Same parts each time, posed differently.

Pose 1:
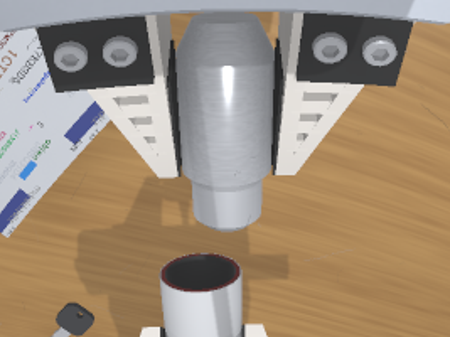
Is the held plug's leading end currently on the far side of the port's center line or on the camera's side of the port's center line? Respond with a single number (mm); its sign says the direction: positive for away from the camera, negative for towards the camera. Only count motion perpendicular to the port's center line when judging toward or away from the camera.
8
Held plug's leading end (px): (227, 219)

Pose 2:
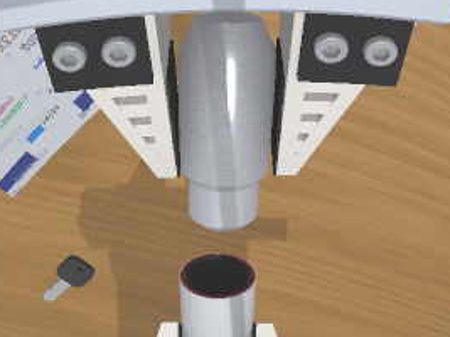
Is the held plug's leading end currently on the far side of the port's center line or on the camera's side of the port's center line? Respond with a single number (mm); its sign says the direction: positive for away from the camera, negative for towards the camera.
2
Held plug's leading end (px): (222, 219)

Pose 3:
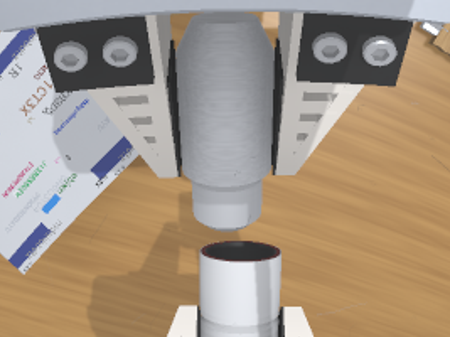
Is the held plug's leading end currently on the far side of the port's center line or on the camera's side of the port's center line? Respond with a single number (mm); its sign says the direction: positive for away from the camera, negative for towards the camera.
4
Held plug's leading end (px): (227, 219)

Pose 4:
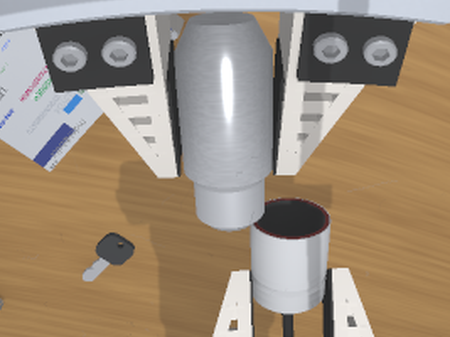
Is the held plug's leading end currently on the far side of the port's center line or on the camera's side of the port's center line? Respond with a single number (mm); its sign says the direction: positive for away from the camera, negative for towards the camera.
-1
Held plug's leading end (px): (230, 218)

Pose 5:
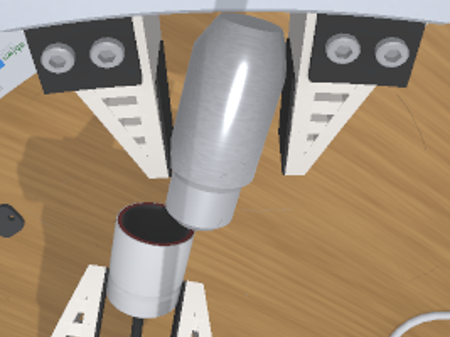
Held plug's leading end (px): (196, 217)
